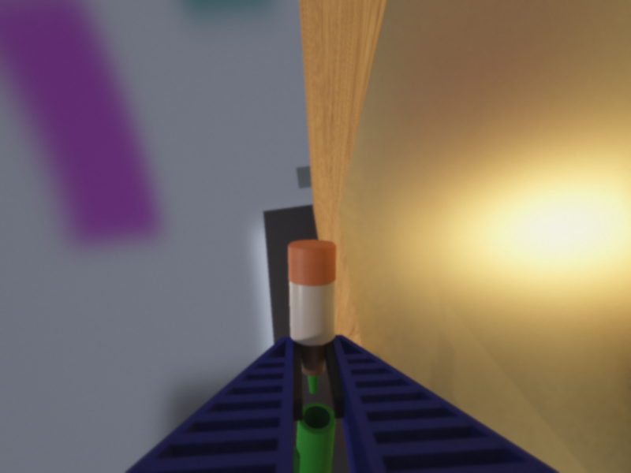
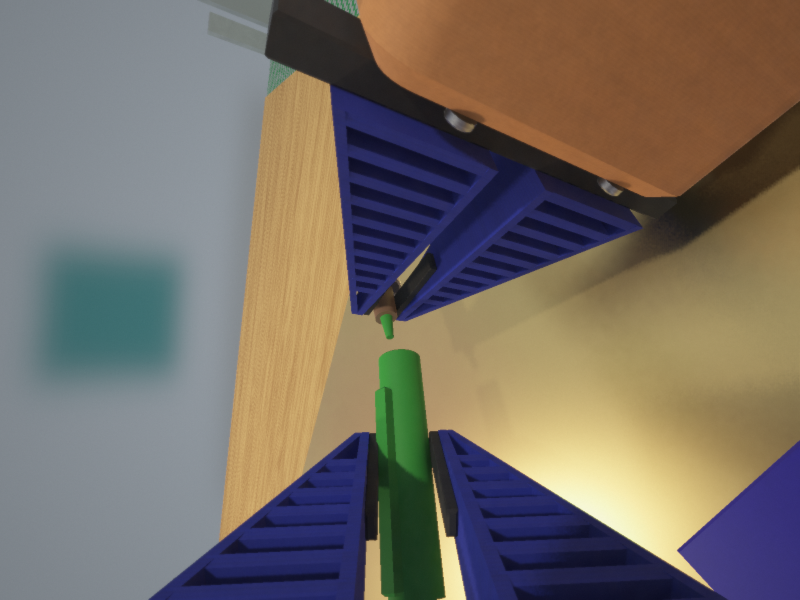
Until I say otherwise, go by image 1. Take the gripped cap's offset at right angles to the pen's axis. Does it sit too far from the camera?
No.
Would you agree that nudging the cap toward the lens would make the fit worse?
Yes
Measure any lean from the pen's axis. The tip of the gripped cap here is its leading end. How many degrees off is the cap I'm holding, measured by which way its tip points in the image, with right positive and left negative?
4°
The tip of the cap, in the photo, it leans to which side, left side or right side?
right
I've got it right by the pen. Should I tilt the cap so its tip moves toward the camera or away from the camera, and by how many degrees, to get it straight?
Tip away from the camera, 7°
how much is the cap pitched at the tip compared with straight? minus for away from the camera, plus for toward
+7°
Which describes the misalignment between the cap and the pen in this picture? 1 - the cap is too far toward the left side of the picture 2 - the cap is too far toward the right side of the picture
2
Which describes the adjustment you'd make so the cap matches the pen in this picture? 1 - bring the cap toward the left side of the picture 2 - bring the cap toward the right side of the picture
1
